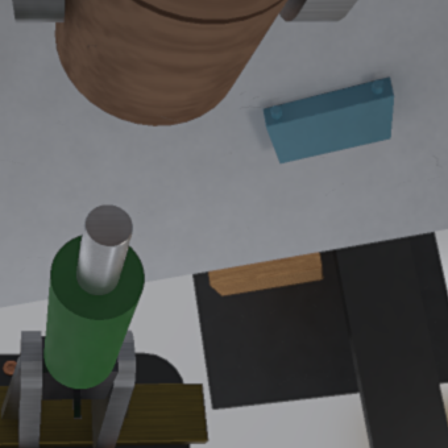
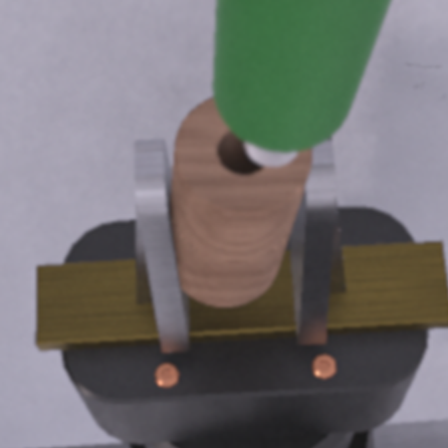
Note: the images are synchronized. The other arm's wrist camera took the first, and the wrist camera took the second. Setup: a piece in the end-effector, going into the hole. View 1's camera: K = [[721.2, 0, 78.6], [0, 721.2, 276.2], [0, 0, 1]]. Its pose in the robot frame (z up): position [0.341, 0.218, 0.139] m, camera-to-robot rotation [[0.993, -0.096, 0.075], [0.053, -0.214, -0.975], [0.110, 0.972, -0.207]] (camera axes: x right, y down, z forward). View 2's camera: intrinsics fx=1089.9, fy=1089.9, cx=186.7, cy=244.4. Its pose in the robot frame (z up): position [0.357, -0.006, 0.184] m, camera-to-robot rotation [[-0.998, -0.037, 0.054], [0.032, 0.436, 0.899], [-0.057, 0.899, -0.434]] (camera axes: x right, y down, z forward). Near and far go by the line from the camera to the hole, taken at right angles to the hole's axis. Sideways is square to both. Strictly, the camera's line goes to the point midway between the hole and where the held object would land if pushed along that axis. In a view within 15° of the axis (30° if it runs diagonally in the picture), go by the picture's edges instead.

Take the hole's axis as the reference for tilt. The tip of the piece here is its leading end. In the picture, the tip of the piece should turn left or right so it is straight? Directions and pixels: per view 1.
right
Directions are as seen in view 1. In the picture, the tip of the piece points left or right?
left
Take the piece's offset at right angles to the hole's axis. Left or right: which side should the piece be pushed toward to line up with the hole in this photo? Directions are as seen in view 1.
left
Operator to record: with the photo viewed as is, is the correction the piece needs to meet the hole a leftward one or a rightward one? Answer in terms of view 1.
Leftward
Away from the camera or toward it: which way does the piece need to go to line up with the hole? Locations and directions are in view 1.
away
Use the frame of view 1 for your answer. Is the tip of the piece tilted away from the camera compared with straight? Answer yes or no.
yes
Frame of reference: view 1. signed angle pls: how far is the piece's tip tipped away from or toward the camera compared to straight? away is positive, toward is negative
+6°
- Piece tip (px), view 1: [109, 225]
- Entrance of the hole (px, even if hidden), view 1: [148, 41]
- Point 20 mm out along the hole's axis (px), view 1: [118, 122]
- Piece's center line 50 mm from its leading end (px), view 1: [84, 336]
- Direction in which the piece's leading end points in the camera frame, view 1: [0.07, -0.40, -0.91]
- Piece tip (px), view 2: [272, 141]
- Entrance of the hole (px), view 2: [243, 150]
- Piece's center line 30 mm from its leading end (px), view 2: [292, 41]
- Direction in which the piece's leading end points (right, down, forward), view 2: [0.01, 0.25, 0.97]
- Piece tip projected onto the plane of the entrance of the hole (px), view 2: [251, 225]
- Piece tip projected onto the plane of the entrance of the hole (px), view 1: [149, 143]
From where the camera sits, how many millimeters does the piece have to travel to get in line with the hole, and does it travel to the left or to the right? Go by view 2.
3.7 mm, to the left
